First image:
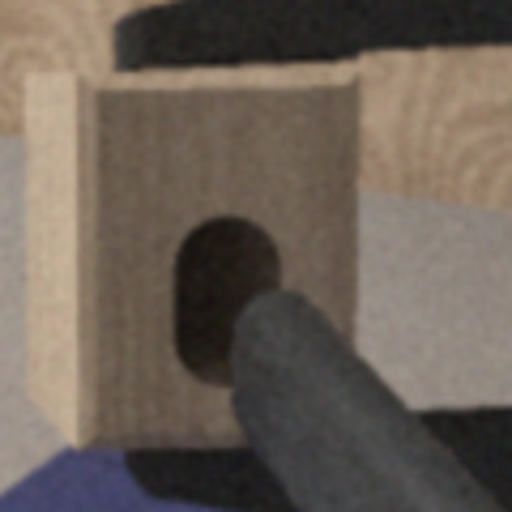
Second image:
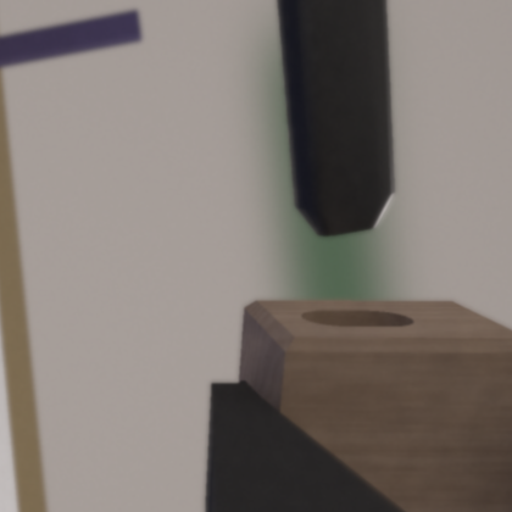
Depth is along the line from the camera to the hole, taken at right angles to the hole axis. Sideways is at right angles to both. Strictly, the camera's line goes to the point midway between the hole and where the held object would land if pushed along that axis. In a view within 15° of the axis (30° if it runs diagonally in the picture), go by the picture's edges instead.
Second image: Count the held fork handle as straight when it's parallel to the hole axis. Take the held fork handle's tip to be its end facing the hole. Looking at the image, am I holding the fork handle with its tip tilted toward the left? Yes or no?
No

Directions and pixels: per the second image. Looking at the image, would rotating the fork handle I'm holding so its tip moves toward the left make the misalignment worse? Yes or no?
No

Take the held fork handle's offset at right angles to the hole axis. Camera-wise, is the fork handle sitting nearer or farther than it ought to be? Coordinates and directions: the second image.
nearer

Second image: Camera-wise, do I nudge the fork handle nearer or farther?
farther

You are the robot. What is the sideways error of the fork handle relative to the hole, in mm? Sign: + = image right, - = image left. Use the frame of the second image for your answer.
-2 mm

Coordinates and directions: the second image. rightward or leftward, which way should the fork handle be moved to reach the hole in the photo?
rightward

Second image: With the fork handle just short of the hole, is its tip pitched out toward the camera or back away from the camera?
Back away from the camera

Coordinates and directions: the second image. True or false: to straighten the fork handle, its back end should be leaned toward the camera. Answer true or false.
false

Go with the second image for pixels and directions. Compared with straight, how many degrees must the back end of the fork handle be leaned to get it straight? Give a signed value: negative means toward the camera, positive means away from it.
+6°
